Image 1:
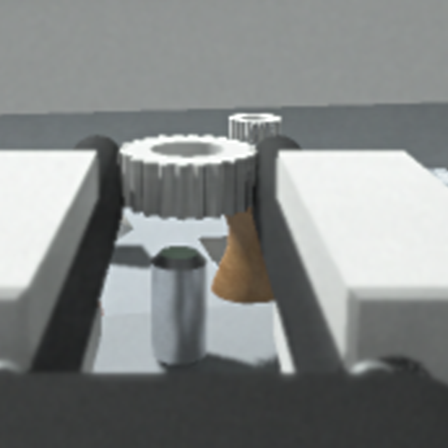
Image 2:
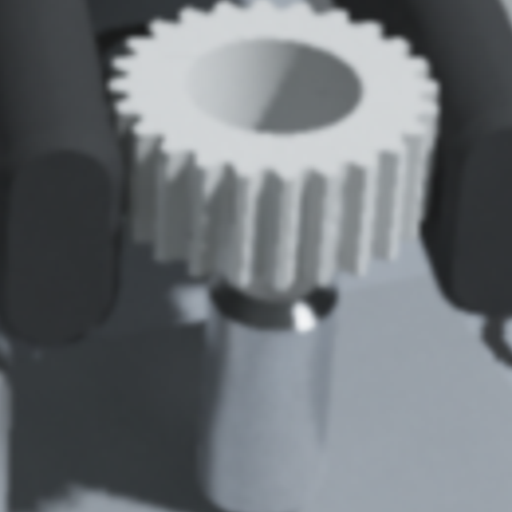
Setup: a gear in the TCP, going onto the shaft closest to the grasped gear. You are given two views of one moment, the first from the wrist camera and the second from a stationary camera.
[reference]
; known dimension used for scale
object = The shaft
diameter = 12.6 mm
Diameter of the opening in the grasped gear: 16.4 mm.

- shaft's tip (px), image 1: (179, 252)
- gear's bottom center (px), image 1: (187, 200)
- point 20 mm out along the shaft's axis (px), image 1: (179, 164)
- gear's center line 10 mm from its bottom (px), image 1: (187, 156)
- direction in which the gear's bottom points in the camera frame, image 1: [0.00, 0.98, 0.22]
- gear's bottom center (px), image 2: (266, 191)
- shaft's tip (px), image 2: (274, 273)
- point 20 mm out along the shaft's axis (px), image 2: (287, 94)
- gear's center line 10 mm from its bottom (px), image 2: (273, 100)
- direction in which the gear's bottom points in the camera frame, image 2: [-0.08, 0.92, 0.39]
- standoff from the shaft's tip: 11.2 mm
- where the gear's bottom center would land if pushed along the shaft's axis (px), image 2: (259, 291)
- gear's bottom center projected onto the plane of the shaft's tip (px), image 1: (187, 248)

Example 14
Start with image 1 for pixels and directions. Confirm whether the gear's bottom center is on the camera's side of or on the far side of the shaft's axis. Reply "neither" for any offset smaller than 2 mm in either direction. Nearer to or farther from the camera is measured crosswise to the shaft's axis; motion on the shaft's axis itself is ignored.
far side

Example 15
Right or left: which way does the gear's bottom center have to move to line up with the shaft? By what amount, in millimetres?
1.9 mm left

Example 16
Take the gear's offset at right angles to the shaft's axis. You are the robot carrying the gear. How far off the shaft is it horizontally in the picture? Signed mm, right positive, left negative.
+1.9 mm

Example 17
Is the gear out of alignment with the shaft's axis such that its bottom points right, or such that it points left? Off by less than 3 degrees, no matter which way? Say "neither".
neither

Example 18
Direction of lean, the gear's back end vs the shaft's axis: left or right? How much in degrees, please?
0 degrees

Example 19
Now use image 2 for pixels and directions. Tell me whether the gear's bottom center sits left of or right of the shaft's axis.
left

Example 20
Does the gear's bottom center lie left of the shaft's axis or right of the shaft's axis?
left
